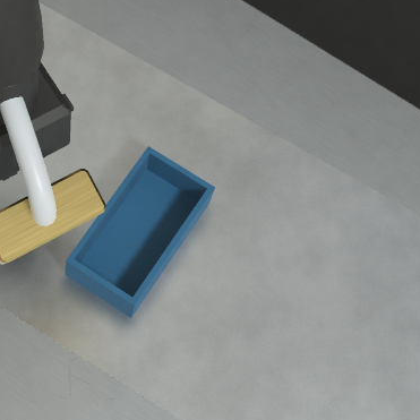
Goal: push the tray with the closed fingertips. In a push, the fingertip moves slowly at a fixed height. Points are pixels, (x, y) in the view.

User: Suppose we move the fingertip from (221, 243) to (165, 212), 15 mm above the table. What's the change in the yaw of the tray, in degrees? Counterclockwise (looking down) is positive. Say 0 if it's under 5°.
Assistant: 22
